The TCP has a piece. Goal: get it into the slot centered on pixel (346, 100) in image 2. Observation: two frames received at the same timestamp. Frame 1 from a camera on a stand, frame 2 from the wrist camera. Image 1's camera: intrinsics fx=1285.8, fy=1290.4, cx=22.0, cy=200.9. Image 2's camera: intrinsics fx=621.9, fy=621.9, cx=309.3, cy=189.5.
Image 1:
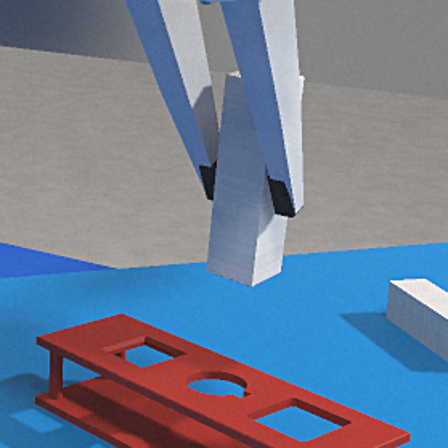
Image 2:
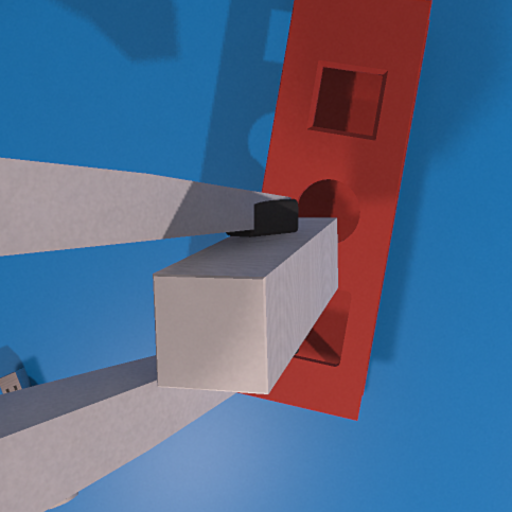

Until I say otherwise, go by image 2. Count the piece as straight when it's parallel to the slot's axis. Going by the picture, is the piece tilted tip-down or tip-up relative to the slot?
tip-up

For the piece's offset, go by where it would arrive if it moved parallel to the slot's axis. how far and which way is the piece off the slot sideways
7 mm left

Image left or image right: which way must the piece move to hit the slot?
Image right

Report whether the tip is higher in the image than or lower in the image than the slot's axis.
lower

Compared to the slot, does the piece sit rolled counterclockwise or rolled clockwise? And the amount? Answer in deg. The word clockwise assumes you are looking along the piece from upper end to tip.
10° counterclockwise

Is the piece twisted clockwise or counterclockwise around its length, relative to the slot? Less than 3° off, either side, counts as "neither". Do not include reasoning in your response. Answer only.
counterclockwise
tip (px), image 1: [243, 272]
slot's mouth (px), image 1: [143, 351]
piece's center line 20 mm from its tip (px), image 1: [249, 214]
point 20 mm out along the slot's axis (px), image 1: [145, 298]
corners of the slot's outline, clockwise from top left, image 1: [105, 348], [144, 337], [182, 353], [142, 365]
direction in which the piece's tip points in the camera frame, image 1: [-0.04, 0.94, 0.34]
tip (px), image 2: [303, 252]
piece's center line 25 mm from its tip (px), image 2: [278, 273]
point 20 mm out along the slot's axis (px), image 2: [339, 90]
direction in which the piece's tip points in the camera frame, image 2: [0.20, -0.09, 0.98]
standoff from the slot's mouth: 42 mm
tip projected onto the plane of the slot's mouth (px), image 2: [325, 238]
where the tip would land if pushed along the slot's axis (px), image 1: [236, 390]
